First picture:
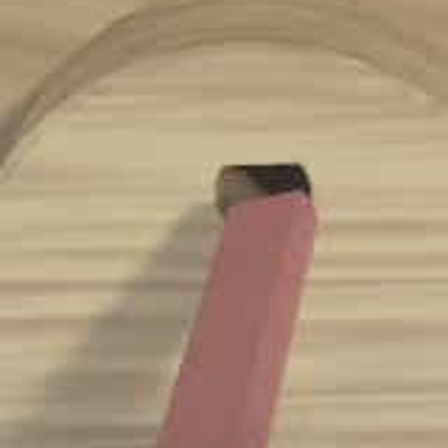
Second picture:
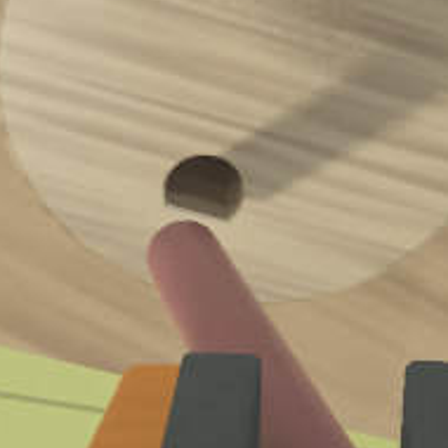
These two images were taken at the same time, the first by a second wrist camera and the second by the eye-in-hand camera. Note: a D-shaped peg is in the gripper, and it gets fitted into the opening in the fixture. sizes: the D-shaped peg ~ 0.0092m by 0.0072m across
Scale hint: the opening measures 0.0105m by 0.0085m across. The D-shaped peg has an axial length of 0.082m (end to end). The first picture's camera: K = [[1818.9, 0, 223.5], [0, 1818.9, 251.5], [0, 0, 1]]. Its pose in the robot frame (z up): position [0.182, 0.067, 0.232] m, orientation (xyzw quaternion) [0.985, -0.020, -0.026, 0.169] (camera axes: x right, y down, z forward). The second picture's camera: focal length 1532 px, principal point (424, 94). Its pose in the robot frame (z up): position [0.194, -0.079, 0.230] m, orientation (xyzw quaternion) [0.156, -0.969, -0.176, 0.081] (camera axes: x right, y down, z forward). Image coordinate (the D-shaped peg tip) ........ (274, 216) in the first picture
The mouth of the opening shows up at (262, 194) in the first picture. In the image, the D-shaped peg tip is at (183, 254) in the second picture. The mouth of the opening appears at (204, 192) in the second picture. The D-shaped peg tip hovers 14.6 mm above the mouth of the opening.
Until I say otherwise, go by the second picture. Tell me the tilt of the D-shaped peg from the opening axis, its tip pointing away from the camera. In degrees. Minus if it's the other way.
12
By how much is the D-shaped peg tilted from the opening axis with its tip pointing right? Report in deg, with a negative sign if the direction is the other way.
-10
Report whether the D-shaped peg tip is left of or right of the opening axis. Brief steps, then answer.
Tip at (183, 254), opening at (204, 192)
Gap along the axis ≈ 14.6 mm
Pushed straight in, it lands at (187, 204)
Its miss has a component of 15.4 px left
Scale that way ≈ 7.56 px/mm
Offset = 15.4 / 7.56 = 2.0 mm
Final answer: Left
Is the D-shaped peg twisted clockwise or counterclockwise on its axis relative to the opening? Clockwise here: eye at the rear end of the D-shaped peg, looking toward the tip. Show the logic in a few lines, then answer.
Across its tip, its midline runs from (150, 256) to (215, 252)
Matched to the opening, that would run from (151, 248) to (214, 261)
So it's rolled about 16° counterclockwise
Final answer: Counterclockwise
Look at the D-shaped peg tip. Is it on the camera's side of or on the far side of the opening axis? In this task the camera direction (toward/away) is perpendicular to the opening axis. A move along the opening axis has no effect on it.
Far side
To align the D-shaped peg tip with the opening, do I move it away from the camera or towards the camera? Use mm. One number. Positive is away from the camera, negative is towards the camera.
-1.9
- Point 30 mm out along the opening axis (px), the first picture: (254, 292)
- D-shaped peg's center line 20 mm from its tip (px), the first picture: (242, 332)
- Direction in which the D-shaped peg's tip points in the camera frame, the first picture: [0.17, -0.55, 0.82]
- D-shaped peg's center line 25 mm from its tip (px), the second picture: (218, 317)
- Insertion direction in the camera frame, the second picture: [-0.10, -0.37, 0.93]
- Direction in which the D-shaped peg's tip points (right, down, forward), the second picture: [-0.30, -0.18, 0.94]
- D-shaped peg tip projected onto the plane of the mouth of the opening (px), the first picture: (276, 174)
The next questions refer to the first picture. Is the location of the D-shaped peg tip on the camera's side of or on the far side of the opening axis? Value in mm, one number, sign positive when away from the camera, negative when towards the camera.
-2.5
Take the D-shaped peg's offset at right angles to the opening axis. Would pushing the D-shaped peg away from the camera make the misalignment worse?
No
